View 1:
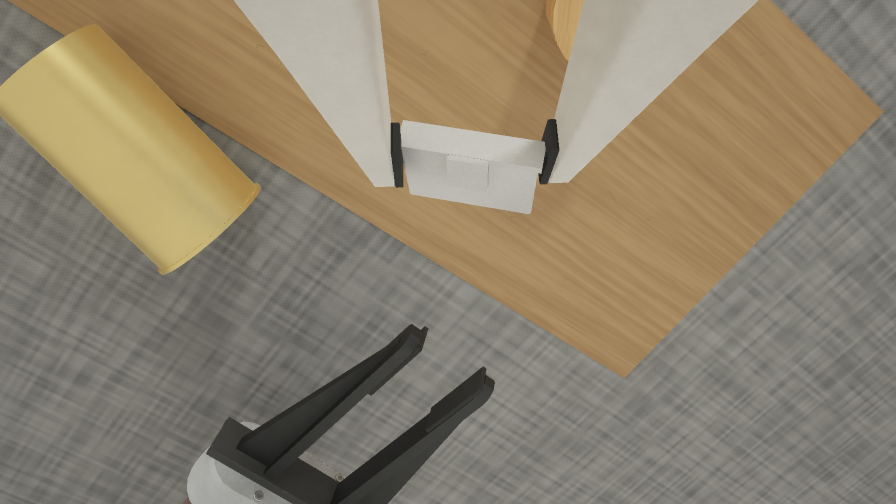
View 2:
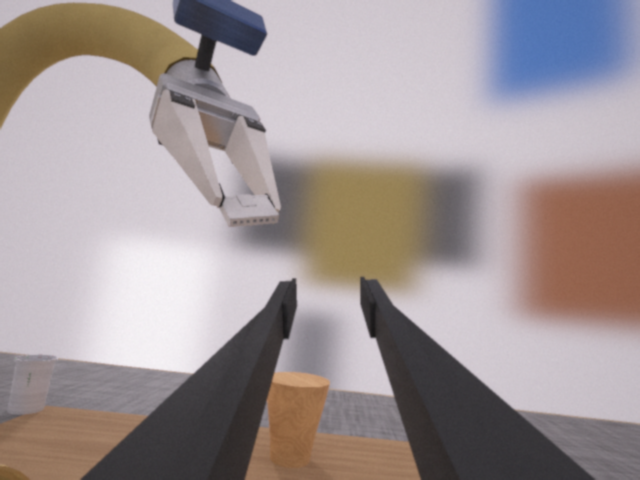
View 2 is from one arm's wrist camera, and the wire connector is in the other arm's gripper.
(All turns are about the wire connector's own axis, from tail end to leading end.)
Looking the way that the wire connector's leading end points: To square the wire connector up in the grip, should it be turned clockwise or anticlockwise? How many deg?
13.9° anticlockwise
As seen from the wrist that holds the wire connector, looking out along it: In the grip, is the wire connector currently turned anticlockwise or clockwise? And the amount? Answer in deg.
13.9° clockwise
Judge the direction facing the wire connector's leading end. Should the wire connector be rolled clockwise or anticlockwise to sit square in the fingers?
clockwise
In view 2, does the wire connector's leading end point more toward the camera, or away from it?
toward
